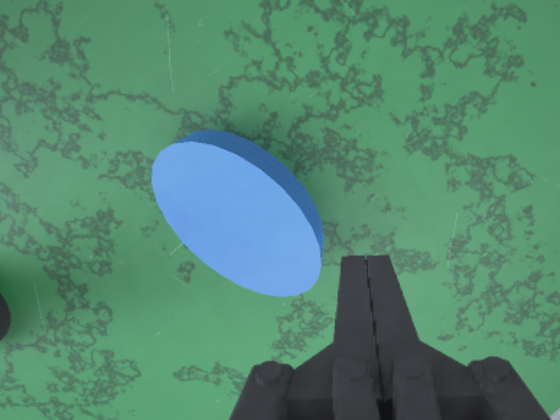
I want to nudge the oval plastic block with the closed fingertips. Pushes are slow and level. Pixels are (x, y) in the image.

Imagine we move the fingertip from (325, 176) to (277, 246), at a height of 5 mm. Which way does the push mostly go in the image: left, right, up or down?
down

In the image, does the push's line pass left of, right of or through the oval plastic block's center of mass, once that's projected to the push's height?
Right of it

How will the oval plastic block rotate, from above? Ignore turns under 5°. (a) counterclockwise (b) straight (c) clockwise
c
